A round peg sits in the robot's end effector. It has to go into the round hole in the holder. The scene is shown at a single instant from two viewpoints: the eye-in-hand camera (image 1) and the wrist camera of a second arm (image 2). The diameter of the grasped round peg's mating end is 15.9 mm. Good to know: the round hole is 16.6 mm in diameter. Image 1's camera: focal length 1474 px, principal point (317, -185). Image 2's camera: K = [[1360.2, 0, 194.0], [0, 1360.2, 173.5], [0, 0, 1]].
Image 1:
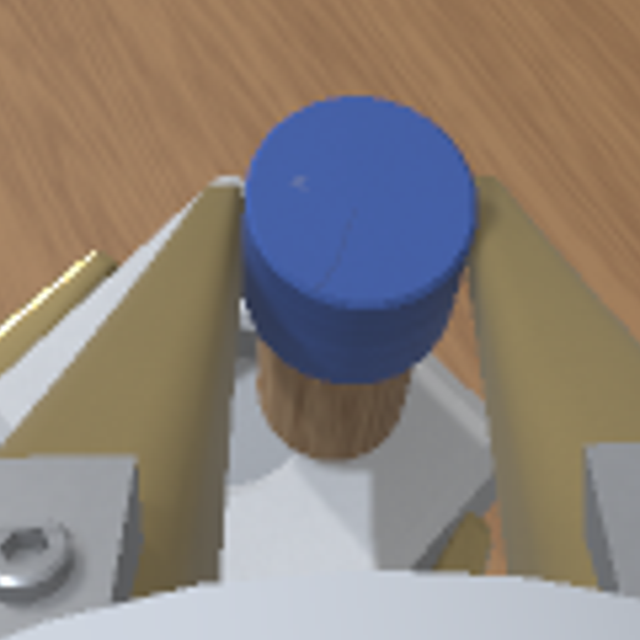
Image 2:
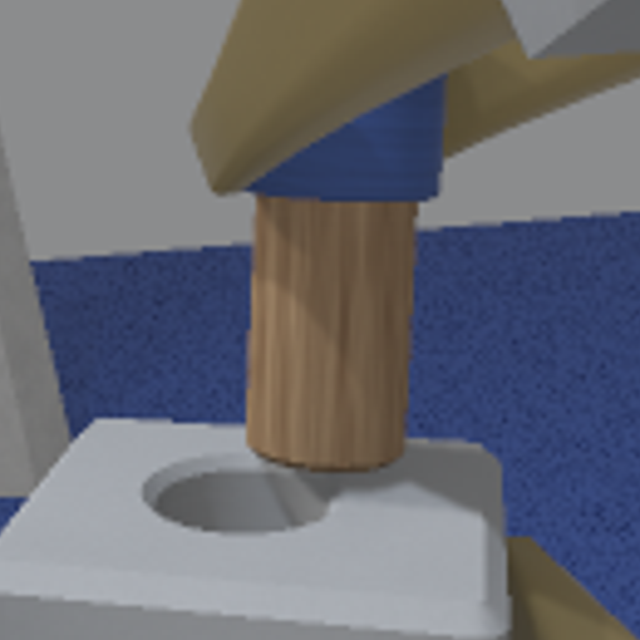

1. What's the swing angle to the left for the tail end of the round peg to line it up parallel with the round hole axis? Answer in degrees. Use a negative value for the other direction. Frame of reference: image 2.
+2
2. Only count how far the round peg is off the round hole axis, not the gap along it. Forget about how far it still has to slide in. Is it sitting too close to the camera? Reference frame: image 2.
No
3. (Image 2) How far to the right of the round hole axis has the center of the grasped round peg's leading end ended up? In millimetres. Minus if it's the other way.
+8.0
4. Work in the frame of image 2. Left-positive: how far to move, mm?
8.0 mm
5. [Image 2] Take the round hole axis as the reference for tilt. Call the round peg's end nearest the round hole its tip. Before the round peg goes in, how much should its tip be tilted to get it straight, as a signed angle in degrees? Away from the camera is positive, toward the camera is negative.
+6°
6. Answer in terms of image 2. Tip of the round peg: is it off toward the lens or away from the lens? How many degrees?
Toward the lens, 6°
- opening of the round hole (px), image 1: (232, 400)
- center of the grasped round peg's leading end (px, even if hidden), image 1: (330, 388)
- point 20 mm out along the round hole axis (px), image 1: (217, 333)
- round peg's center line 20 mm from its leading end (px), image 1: (343, 308)
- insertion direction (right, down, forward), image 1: [0.03, 0.63, 0.77]
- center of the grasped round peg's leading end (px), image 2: (324, 452)
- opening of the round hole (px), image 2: (241, 490)
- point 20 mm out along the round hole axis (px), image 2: (242, 286)
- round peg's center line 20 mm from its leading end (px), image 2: (333, 253)
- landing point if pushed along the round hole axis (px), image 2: (324, 465)
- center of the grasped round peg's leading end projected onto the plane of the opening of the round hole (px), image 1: (331, 392)
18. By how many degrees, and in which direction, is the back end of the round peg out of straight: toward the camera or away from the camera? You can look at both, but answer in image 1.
2°, away from the camera
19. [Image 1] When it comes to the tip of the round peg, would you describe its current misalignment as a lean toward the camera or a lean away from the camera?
Toward
